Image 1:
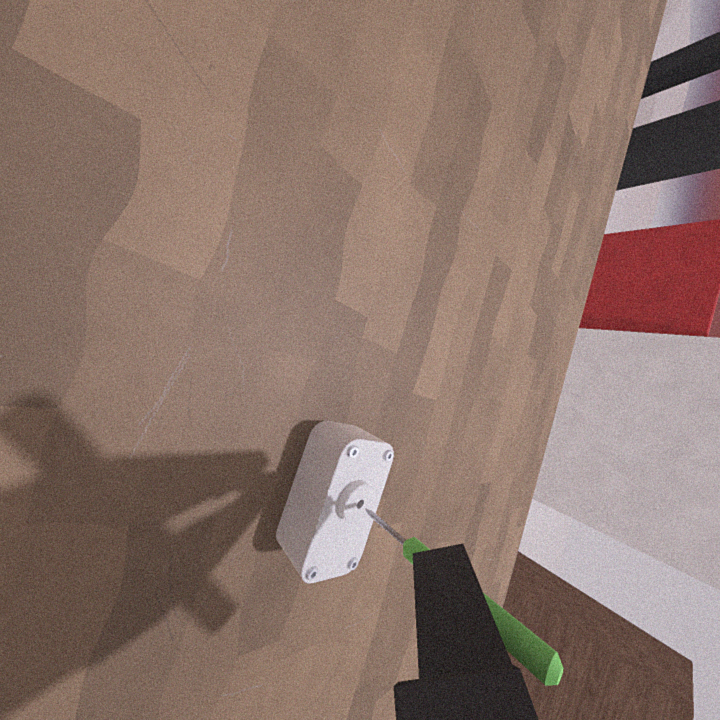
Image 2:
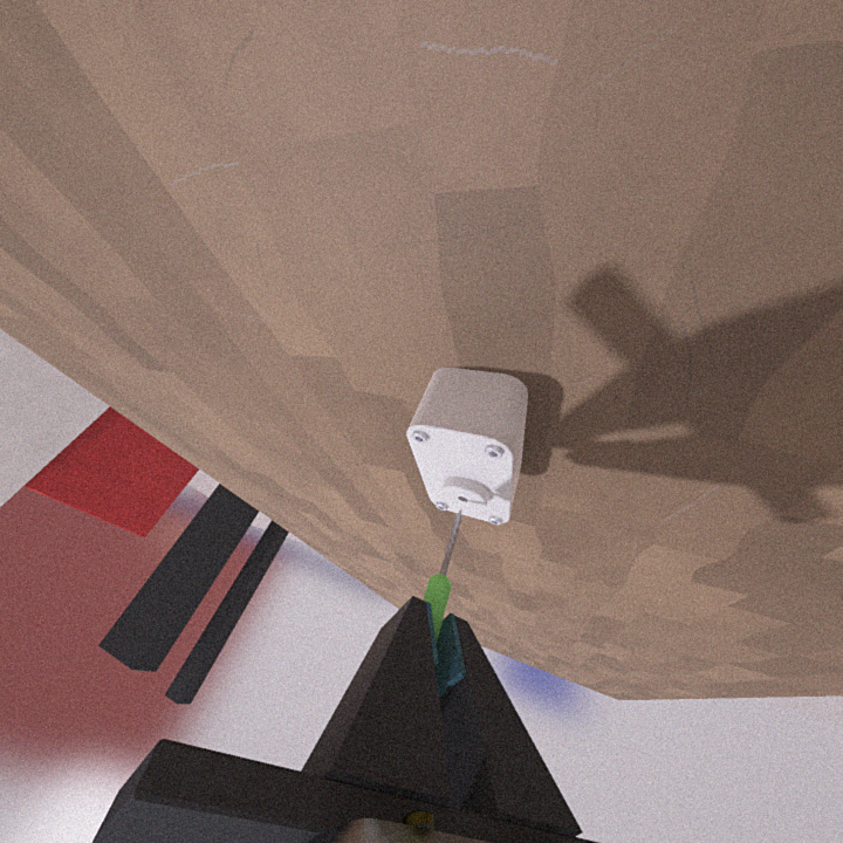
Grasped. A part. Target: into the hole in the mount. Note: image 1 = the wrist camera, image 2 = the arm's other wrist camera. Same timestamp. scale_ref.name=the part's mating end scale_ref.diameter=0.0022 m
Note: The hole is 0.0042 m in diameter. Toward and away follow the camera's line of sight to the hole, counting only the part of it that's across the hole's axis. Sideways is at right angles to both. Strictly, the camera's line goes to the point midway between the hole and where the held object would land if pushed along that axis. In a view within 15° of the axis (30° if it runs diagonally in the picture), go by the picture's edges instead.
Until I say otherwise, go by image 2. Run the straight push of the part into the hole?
Yes. It's lined up and straight, so push it straight in.
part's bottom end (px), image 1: [365, 508]
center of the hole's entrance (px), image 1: [360, 504]
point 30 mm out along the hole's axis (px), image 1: [413, 549]
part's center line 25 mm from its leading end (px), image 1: [409, 546]
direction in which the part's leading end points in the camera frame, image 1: [-0.62, -0.16, 0.77]
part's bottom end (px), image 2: [461, 508]
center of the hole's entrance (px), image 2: [463, 499]
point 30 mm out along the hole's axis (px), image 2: [437, 583]
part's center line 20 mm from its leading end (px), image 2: [445, 564]
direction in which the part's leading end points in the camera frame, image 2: [0.32, -0.79, 0.53]
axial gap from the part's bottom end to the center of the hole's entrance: 4 mm
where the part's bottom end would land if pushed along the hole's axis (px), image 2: [464, 499]
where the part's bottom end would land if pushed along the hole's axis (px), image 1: [359, 503]

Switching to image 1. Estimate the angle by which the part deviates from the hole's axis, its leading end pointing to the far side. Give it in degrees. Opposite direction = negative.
1.0

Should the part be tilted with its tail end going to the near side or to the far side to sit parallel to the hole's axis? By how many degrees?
far side, 1.0 deg
